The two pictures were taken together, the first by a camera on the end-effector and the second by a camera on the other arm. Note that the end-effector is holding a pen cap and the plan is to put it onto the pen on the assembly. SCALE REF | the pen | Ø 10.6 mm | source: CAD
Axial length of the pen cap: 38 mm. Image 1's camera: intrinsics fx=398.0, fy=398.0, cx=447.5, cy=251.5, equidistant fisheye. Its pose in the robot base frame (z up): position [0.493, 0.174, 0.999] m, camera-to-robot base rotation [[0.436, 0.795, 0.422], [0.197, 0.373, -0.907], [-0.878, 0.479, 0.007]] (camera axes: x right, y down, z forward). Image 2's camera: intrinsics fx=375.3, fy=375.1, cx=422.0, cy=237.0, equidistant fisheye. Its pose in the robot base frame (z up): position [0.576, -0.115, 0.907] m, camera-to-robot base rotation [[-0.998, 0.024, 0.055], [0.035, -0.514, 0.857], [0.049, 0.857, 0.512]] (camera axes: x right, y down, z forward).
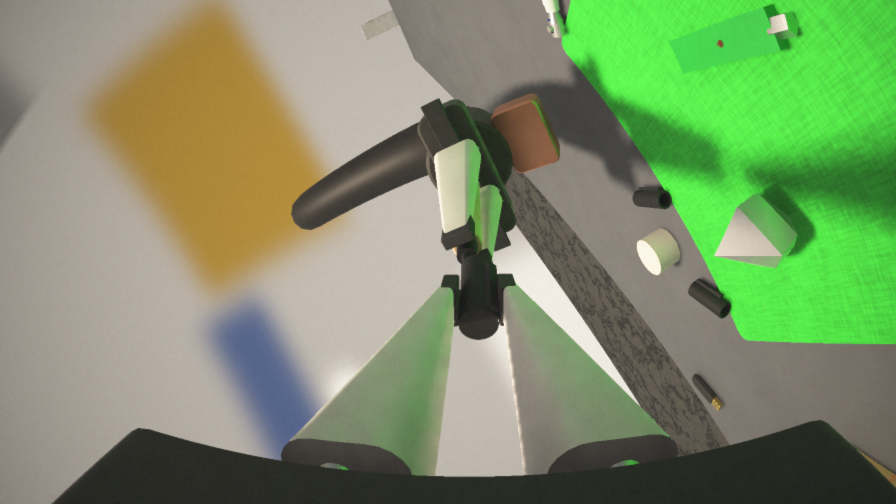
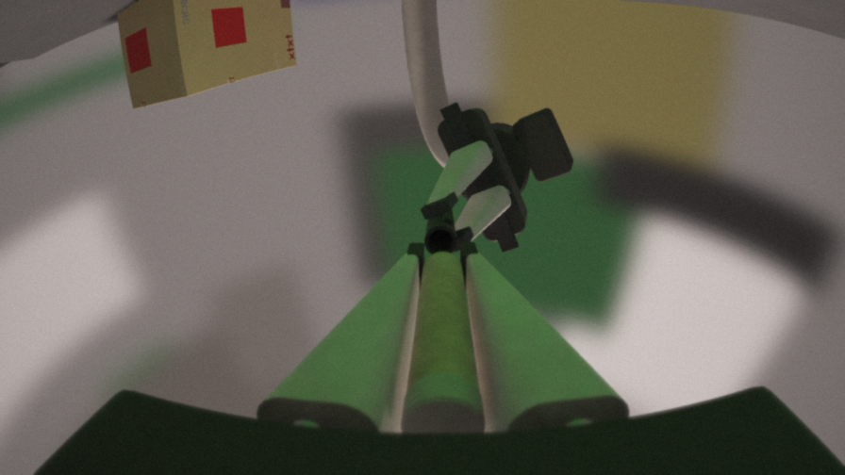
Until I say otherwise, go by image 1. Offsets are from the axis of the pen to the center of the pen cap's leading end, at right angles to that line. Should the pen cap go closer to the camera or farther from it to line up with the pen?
Farther
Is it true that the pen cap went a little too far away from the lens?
No
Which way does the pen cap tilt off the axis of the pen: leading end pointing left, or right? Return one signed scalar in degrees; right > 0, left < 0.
0
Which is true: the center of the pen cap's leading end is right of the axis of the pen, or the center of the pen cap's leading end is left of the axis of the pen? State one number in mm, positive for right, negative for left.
4.8
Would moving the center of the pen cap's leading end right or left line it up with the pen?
Left
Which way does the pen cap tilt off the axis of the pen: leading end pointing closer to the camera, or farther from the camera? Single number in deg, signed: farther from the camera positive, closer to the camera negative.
0
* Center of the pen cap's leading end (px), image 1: [477, 267]
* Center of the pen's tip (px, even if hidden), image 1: [466, 264]
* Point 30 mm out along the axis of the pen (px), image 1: [465, 305]
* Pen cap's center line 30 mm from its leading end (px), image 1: [478, 310]
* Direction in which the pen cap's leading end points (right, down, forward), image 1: [0.05, -0.49, 0.87]
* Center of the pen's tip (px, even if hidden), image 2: [442, 256]
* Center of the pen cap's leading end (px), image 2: [440, 241]
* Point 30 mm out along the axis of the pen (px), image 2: [442, 237]
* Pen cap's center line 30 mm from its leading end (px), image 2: [440, 225]
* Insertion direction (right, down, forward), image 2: [-0.05, 0.26, -0.97]
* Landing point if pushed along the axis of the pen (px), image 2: [440, 244]
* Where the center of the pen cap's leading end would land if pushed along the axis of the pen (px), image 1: [477, 261]
